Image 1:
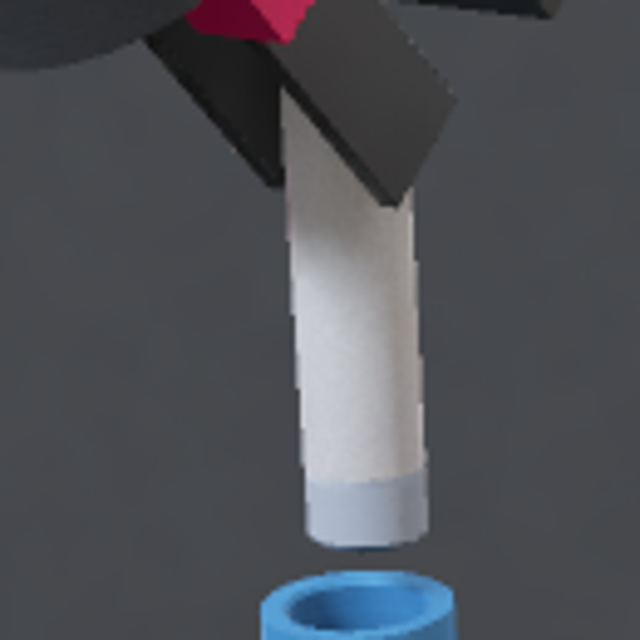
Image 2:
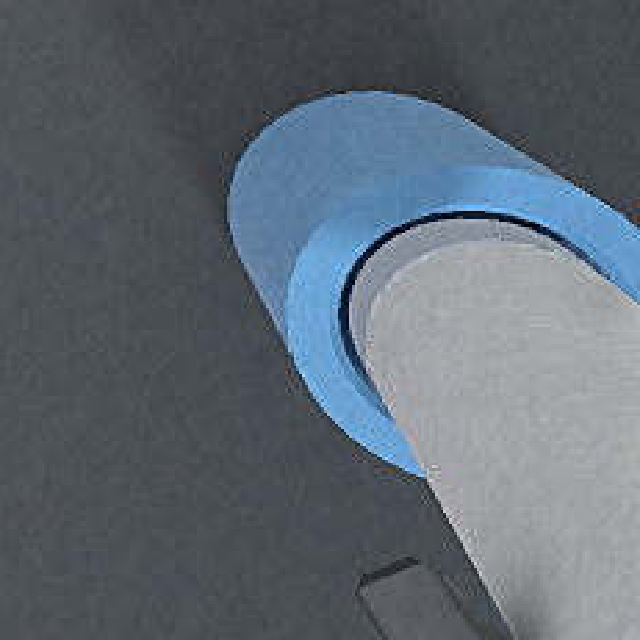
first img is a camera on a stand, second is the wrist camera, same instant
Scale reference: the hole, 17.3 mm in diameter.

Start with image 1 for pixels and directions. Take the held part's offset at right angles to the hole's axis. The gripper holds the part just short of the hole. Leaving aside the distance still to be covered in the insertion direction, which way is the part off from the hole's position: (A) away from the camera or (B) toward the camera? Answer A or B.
A
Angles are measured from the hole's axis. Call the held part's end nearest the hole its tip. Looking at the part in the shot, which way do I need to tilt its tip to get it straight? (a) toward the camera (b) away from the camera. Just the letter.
b
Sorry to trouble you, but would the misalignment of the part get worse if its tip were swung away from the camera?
No
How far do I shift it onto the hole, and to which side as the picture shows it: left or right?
2 mm to the left
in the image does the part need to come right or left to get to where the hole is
left
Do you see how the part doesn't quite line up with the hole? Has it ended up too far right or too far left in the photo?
It's ended up too far right.
